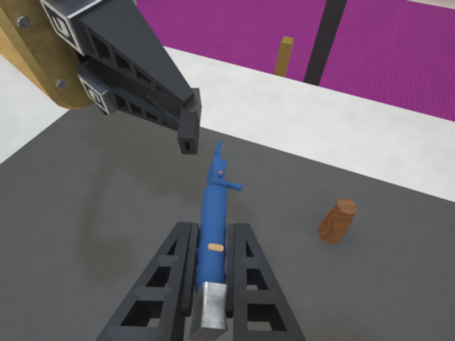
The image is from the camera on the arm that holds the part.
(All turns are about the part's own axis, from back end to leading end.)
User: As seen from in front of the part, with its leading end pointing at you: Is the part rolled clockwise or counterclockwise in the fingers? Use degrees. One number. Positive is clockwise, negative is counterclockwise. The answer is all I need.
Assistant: -19

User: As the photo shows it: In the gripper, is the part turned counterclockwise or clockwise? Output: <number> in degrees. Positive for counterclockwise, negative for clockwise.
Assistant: -19

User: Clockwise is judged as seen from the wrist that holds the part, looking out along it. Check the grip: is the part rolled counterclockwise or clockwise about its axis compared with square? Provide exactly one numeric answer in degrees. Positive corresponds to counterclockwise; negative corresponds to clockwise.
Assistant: -19
